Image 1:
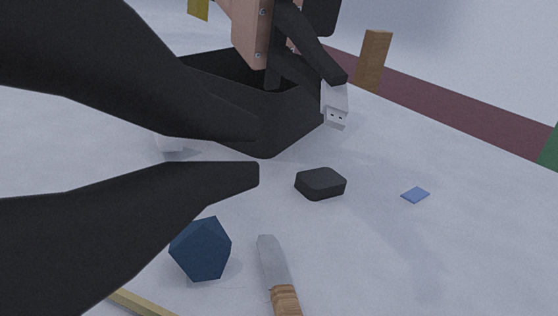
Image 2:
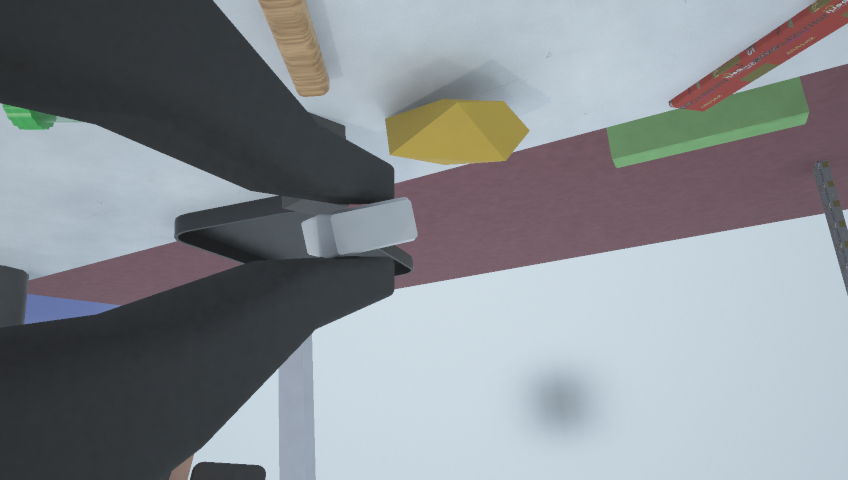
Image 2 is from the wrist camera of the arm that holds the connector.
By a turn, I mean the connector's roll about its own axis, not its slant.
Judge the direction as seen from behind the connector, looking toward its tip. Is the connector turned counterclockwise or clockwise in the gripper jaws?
Counterclockwise

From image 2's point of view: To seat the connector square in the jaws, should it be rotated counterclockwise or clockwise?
Clockwise

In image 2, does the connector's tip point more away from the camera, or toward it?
Away
